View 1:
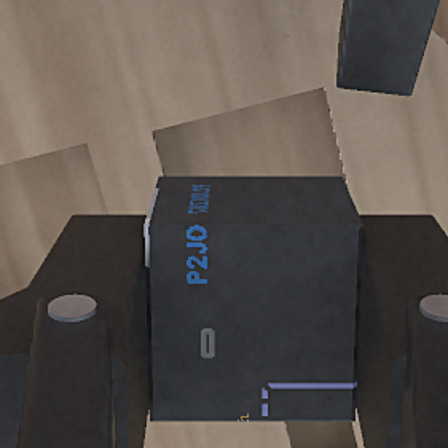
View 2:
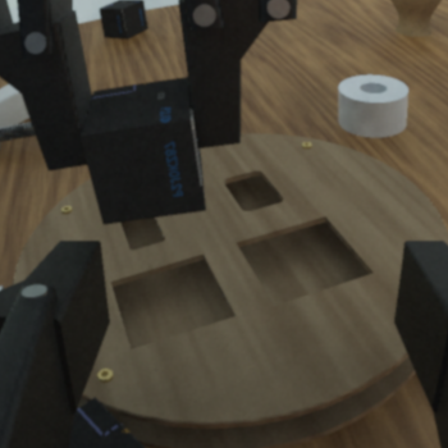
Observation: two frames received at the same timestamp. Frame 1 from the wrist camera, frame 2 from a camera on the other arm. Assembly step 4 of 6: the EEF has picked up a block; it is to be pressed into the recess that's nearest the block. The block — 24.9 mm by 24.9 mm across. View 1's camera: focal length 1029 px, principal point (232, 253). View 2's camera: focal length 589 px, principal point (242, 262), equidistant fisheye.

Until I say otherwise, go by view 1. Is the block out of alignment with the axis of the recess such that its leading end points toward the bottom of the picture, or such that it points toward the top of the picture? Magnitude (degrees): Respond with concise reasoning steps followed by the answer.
Leading end at (249, 262)
20 mm back along its center line: (252, 312)
If it were straight, that would be at (252, 312)
The difference has a component of 0.0 px toward the bottom of the picture
At about 7.7 px/mm, that's 0.0 / 7.7 = 0.0 mm
Its rear end leans asin(0.0 / 20) = 0° that way
=> 0 degrees

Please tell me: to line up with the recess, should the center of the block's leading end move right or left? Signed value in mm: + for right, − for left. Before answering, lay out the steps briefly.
Leading end at (249, 262), recess at (259, 193)
Gap along the axis ≈ 36.2 mm
Pushed straight in, it lands at (246, 197)
Its miss has a component of 12.5 px left
Scale that way ≈ 5.76 px/mm
Offset = 12.5 / 5.76 = 2.2 mm
=> 2.2

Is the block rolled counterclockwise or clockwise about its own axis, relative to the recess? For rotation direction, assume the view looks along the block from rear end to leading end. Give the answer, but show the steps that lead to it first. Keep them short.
Across its leading end, its midline runs from (164, 262) to (334, 262)
Matched to the recess, that would run from (167, 282) to (332, 241)
So it's rolled about 14° clockwise
=> clockwise

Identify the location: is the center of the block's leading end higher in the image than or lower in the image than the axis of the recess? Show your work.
Leading end at (249, 262), recess at (259, 193)
Gap along the axis ≈ 36.2 mm
Pushed straight in, it lands at (246, 197)
Its miss has a component of 4.3 px toward the bottom of the picture
Scale that way ≈ 5.59 px/mm
Offset = 4.3 / 5.59 = 0.8 mm
=> lower
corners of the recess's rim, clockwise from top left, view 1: (151, 131), (324, 86), (363, 253), (197, 293)
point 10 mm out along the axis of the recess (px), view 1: (260, 208)
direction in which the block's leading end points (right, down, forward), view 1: [0.00, -0.30, 0.95]
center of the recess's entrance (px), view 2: (169, 298)
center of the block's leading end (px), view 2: (155, 191)
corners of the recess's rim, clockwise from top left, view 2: (110, 281), (203, 254), (236, 316), (131, 349)
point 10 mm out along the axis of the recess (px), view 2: (163, 272)
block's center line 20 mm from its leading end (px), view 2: (141, 120)
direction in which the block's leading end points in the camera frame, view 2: [0.08, 0.77, 0.64]
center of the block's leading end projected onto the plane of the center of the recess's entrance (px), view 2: (176, 295)
